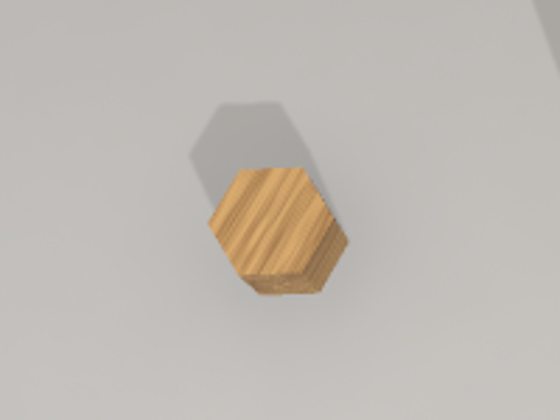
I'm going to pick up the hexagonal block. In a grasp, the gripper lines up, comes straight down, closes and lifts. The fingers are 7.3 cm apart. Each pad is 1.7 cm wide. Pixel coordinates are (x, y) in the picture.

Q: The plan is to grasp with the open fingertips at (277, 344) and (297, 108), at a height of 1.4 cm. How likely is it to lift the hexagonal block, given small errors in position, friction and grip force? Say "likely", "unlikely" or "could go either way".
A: likely
